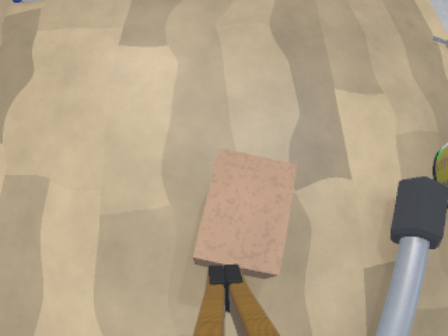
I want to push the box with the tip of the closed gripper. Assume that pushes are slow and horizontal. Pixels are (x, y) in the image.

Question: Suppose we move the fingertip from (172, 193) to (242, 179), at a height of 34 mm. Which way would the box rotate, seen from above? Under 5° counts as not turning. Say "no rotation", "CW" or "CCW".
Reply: CW

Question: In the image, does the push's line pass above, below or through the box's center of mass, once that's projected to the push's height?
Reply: Above it

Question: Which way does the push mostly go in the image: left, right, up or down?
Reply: right
